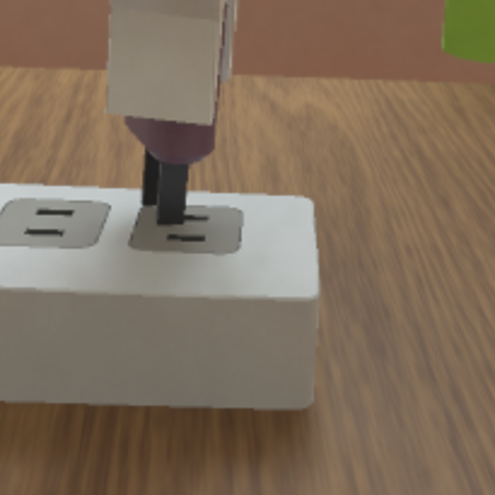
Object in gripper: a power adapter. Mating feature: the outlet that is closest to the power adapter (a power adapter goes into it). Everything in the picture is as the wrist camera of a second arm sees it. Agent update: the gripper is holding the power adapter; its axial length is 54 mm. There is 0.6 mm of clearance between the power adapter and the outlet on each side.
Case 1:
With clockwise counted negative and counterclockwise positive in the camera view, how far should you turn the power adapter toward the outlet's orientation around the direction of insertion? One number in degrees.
-21°

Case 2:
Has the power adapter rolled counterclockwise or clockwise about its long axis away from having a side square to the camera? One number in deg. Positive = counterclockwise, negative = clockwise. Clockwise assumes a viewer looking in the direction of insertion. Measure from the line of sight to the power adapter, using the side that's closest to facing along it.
+18
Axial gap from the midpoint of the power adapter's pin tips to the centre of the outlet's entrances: 0 mm
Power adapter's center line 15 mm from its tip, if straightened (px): (163, 152)
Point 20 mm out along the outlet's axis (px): (190, 143)
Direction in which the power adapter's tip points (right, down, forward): [-0.12, 0.96, 0.27]
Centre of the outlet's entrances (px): (188, 227)

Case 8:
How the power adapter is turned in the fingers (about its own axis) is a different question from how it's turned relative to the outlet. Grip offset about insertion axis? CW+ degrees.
-24°

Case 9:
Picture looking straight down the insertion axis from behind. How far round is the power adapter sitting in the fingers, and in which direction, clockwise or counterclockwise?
24° counterclockwise

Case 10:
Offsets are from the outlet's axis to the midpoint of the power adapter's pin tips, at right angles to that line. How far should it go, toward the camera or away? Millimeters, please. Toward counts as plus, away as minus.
+7 mm

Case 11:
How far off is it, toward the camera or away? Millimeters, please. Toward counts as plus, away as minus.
-7 mm
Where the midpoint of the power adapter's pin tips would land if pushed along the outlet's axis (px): (161, 216)

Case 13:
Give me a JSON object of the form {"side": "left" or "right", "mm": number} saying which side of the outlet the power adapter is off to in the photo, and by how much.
{"side": "left", "mm": 6}

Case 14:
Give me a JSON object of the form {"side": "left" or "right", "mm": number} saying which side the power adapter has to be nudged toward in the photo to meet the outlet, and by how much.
{"side": "right", "mm": 6}
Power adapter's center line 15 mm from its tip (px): (166, 152)
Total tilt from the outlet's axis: 3 degrees
